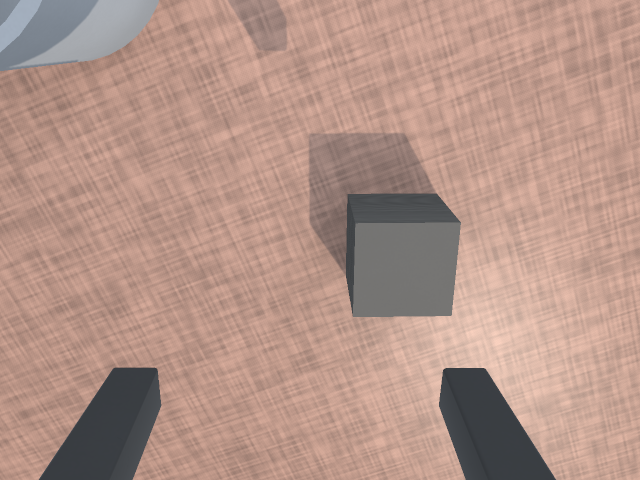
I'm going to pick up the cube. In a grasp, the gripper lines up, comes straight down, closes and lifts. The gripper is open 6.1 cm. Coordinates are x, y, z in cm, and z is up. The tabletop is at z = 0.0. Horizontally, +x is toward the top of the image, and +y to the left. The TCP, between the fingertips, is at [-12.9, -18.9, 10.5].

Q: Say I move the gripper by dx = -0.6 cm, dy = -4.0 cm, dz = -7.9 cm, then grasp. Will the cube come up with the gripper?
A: Yes.

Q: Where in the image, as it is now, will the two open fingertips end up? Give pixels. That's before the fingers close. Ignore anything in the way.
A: [330, 264] and [499, 266]

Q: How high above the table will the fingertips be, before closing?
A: 2.6 cm

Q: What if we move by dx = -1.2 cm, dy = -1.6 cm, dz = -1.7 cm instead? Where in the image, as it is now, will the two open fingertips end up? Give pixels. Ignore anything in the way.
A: [246, 386] and [485, 386]

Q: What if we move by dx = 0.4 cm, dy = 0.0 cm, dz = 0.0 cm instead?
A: [157, 371] and [442, 372]

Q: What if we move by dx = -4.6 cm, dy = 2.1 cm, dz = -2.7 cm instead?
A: [127, 465] and [336, 464]
